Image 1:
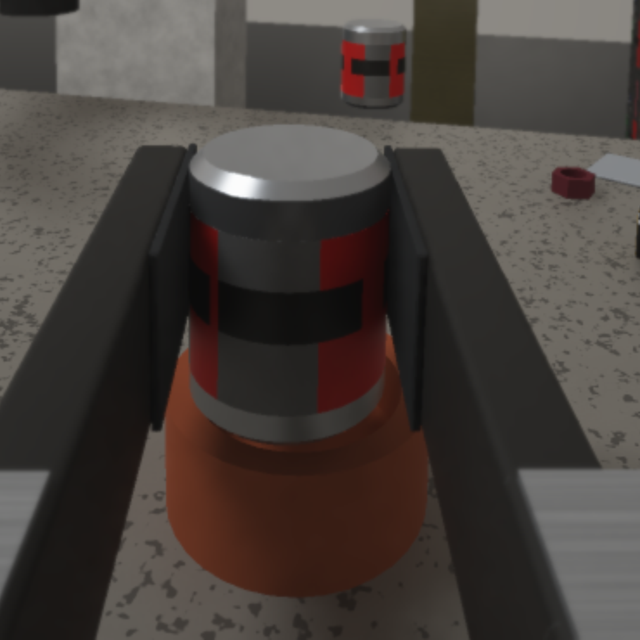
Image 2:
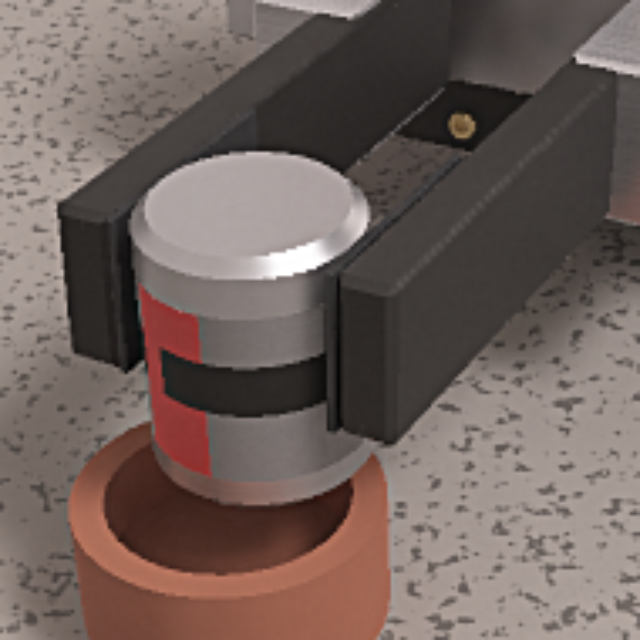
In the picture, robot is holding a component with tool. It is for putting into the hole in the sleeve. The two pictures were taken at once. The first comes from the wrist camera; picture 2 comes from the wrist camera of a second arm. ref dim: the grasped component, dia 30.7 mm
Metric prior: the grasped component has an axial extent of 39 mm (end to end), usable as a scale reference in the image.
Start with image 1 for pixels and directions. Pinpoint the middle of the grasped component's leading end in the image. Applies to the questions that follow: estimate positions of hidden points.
(287, 387)

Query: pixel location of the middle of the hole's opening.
(298, 380)

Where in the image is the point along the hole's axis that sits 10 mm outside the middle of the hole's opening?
(299, 324)

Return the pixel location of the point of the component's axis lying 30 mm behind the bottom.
(289, 204)

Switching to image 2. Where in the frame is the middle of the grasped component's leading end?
(265, 448)

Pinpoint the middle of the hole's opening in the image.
(227, 495)

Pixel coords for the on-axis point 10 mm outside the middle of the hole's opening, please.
(222, 436)

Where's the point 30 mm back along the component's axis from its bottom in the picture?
(252, 261)

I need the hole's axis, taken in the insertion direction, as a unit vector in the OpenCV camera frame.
[0.05, 0.78, 0.62]

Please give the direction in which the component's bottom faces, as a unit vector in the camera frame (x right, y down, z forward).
[0.05, 0.78, 0.62]

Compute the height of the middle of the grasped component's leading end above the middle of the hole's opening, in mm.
3.7 mm

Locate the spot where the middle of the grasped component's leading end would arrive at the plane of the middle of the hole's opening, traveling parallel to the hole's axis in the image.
(266, 469)

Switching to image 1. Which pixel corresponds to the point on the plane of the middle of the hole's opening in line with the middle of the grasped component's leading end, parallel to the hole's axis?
(286, 409)

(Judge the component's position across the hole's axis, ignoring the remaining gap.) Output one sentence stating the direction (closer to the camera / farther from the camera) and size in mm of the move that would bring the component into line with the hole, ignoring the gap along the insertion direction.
Move it 7.4 mm farther from the camera.

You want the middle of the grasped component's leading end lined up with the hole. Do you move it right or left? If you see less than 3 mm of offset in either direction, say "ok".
ok

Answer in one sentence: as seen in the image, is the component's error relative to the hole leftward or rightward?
Its error is leftward.
